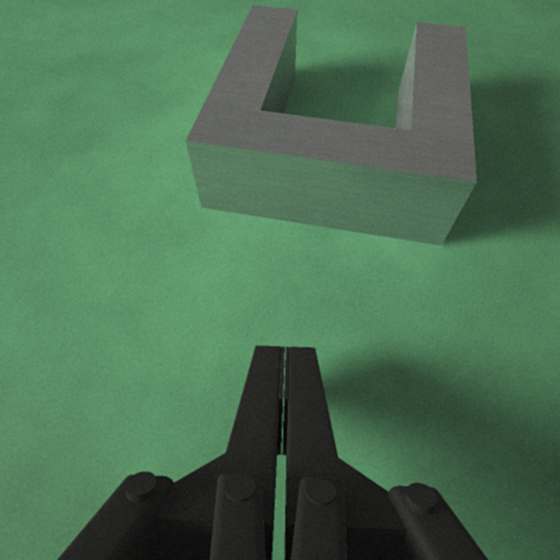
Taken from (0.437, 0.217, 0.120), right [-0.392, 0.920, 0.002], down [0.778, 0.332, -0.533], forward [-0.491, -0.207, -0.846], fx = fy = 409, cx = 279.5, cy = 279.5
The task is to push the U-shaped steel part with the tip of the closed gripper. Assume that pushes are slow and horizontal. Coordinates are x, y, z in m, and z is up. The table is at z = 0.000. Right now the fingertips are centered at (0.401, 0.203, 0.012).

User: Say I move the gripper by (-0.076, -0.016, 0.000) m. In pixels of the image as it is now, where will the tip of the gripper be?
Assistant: (323, 175)

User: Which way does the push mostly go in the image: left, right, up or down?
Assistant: up

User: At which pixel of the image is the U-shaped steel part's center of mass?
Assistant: (335, 126)

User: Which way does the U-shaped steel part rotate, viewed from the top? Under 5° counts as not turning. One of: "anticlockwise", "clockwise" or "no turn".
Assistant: no turn
